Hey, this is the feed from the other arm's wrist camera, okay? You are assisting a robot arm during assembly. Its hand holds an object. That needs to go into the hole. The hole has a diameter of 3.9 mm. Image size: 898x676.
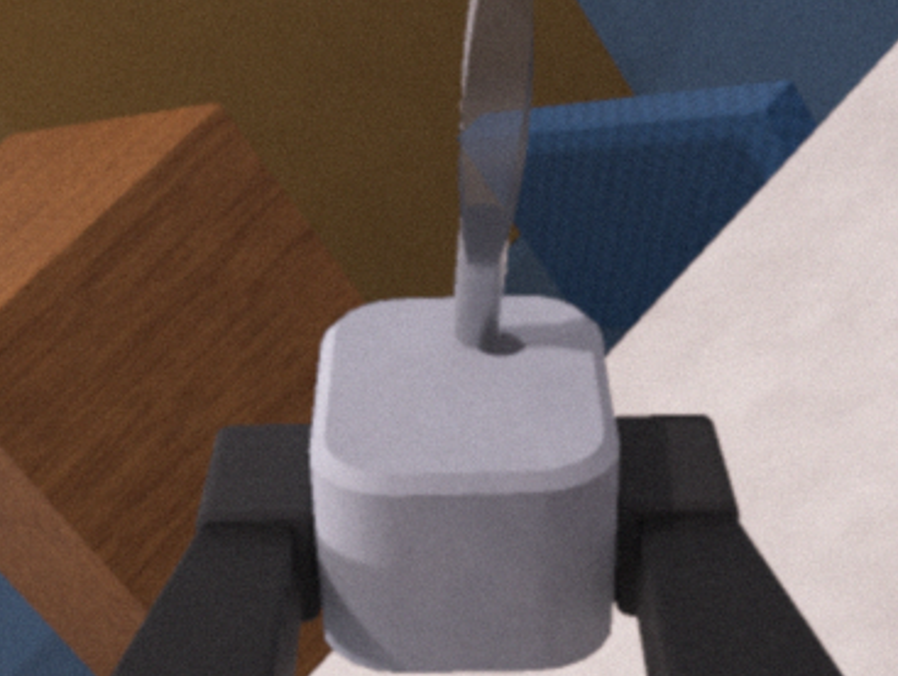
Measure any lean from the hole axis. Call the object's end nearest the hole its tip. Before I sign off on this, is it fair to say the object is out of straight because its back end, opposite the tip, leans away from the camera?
No

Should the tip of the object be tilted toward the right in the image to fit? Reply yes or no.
yes

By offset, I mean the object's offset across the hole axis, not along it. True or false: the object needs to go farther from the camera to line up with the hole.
False

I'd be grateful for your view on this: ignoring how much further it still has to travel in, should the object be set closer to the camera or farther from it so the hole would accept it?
closer

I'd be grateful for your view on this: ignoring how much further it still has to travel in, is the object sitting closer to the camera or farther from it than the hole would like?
farther

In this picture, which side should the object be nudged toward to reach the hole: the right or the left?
It should be nudged toward the right.
